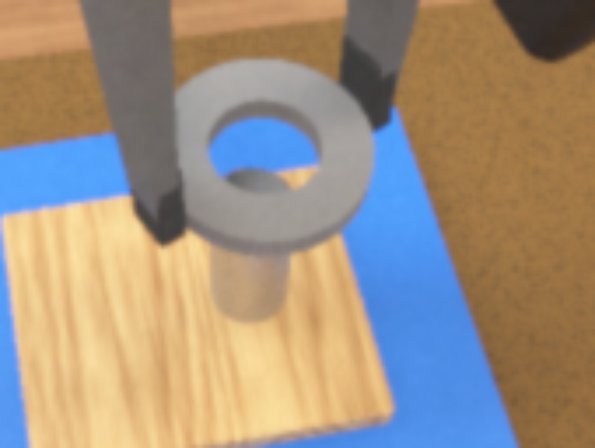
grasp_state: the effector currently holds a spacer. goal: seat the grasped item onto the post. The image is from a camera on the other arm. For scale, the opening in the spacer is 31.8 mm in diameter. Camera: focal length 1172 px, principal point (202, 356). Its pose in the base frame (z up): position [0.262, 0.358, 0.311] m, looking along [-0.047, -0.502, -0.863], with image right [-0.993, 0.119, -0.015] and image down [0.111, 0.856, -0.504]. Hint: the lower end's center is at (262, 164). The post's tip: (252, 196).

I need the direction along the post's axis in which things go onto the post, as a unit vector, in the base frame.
[0.00, 0.00, -1.00]
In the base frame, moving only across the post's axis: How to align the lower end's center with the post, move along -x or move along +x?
+x
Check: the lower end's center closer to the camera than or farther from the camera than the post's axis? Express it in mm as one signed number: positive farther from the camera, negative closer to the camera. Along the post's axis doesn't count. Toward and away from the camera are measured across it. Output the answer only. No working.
+2.0
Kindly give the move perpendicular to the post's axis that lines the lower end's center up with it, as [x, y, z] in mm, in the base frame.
[2.8, 1.5, 0.0]
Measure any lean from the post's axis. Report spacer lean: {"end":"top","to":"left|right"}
{"end":"top","to":"right"}
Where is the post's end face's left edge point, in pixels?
(215, 195)
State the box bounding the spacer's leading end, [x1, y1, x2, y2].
[154, 77, 369, 257]
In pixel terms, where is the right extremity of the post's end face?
(289, 198)
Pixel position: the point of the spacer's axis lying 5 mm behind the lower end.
(263, 153)
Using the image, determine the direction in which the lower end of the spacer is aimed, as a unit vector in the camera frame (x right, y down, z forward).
[-0.03, 0.43, 0.90]
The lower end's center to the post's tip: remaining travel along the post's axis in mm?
12.5 mm
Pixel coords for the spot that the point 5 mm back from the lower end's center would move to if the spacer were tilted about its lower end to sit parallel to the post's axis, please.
(263, 152)
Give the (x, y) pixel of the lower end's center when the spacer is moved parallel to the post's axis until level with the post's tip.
(261, 191)
